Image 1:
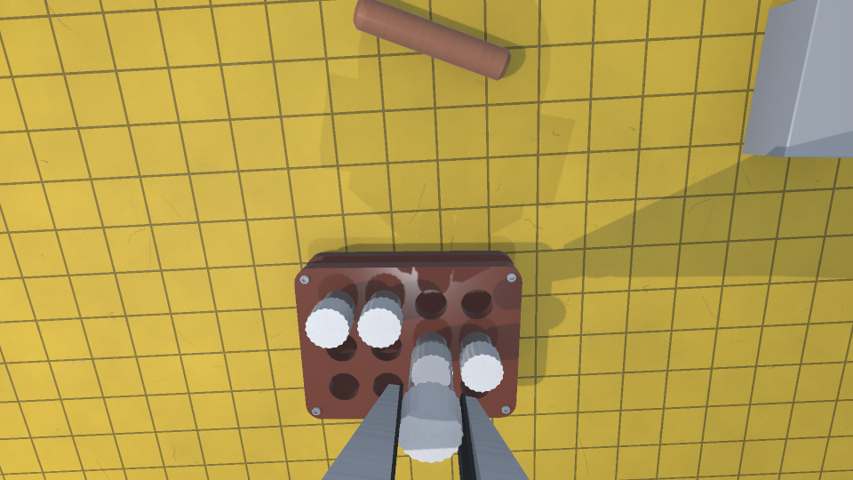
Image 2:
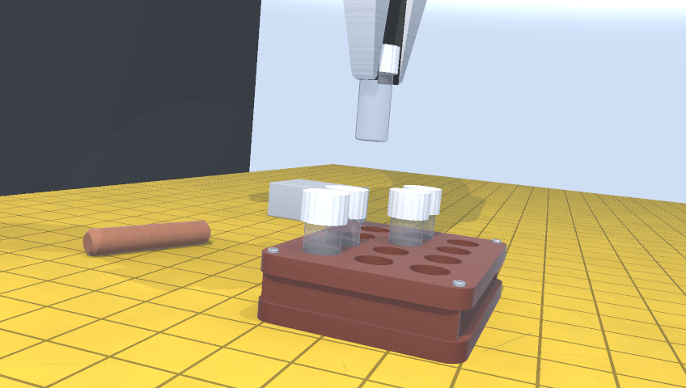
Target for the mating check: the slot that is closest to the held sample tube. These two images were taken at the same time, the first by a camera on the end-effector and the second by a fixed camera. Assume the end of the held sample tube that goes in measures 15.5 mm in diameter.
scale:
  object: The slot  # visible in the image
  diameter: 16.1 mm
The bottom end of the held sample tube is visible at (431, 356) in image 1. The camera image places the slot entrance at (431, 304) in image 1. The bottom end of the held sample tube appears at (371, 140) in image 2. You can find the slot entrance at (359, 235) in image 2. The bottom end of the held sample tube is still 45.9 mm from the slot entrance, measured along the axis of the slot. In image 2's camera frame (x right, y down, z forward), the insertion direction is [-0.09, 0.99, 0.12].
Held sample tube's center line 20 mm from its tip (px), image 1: (430, 386)
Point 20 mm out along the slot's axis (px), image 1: (431, 323)
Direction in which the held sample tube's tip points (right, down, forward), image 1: [0.02, -0.25, 0.97]
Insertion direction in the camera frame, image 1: [0.00, -0.25, 0.97]
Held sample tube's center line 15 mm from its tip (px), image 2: (373, 108)
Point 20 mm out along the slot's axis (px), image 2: (363, 194)
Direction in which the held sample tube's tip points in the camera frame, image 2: [-0.08, 0.99, 0.13]
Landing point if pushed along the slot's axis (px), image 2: (362, 236)
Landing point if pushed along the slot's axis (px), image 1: (430, 307)

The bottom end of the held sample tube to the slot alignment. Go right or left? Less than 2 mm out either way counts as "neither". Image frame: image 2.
neither

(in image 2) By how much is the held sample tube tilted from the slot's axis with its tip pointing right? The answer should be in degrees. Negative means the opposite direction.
0

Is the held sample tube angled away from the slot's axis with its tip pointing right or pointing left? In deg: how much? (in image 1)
1° right
